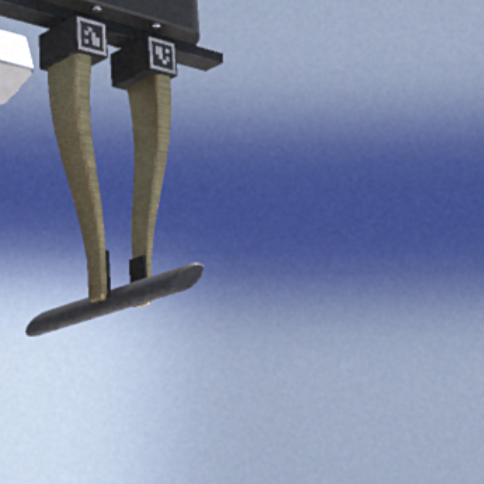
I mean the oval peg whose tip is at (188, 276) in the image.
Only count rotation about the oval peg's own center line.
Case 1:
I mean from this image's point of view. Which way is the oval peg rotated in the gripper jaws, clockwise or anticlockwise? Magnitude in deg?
31° anticlockwise
